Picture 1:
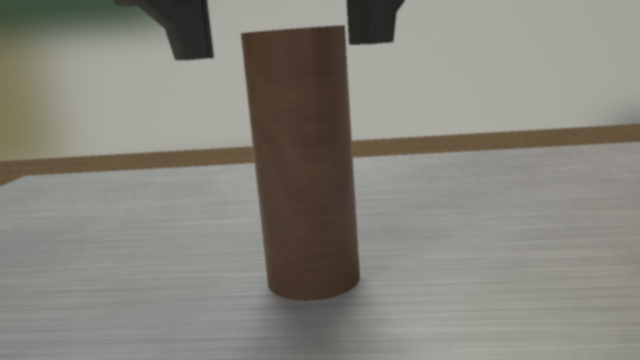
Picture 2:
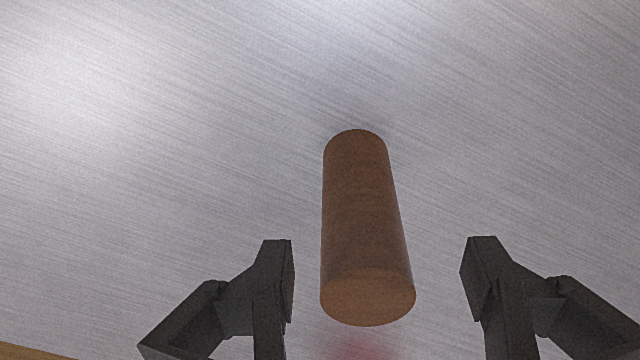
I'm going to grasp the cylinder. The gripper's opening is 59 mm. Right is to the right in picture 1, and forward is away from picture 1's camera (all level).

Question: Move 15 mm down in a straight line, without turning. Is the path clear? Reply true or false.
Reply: true
